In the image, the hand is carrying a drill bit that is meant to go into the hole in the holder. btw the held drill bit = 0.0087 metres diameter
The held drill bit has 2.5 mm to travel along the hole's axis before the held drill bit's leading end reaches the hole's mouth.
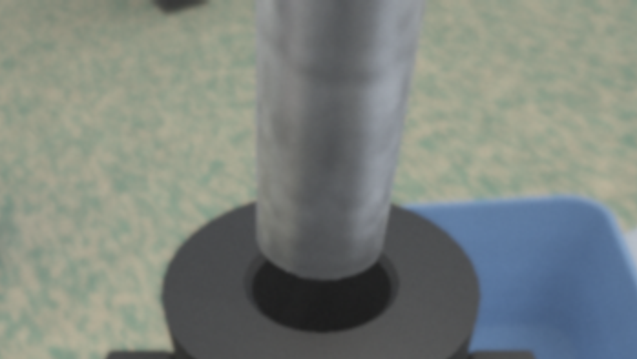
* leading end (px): (318, 247)
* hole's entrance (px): (321, 279)
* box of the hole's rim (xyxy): [251, 237, 392, 327]
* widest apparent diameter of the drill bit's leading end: 99 px
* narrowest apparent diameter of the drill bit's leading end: 61 px
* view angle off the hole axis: 51.5°
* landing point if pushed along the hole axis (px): (319, 276)

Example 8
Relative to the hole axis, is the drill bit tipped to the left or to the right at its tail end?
right

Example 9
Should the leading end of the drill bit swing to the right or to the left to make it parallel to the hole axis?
right

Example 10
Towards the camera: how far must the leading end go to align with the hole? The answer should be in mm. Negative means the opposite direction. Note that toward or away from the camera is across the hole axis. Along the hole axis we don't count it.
0.3
